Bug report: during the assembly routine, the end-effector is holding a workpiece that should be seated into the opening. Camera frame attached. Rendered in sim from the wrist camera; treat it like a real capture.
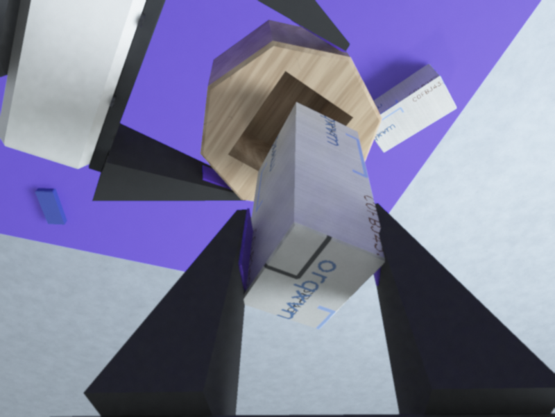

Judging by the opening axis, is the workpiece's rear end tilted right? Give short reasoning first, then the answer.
Tip at [305, 152]
50 mm back along its center line: [307, 227]
If it were straight, that would be at [322, 224]
The difference has a component of 15.9 px left
At about 2.92 px/mm, that's 15.9 / 2.92 = 5.4 mm
Its rear end leans asin(5.4 / 50) = 6° that way, so its tip points right
So: no
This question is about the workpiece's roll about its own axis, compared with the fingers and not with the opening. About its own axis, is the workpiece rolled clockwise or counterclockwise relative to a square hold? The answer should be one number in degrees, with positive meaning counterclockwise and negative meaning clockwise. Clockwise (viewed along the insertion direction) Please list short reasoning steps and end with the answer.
Across its tip, its midline runs from [277, 139] to [332, 164]
Square in the fingers, that would run from [274, 153] to [337, 150]
So it's rolled about 31° clockwise
So: -31
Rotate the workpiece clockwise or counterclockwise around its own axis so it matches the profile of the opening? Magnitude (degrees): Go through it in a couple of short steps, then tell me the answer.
Across its tip, its midline runs from [277, 139] to [332, 164]
Matched to the opening, that would run from [279, 135] to [330, 167]
So it's rolled about 9° counterclockwise
So: 9° clockwise
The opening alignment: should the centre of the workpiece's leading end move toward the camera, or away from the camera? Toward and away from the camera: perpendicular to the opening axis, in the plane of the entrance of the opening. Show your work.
Tip at [305, 152], opening at [289, 136]
Gap along the axis ≈ 7.1 mm
Pushed straight in, it lands at [303, 144]
Its miss has a component of 10.9 px away from the camera
Scale that way ≈ 1.96 px/mm
Offset = 10.9 / 1.96 = 5.6 mm
So: toward
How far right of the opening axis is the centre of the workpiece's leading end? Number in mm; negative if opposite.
5.7
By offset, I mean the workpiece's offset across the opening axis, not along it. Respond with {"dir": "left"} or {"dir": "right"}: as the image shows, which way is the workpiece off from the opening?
{"dir": "right"}
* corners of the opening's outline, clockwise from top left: [285, 70], [353, 117], [292, 189], [227, 154]
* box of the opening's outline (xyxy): [227, 70, 353, 189]
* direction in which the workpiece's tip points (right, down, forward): [0.05, -0.63, 0.77]
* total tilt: 6°
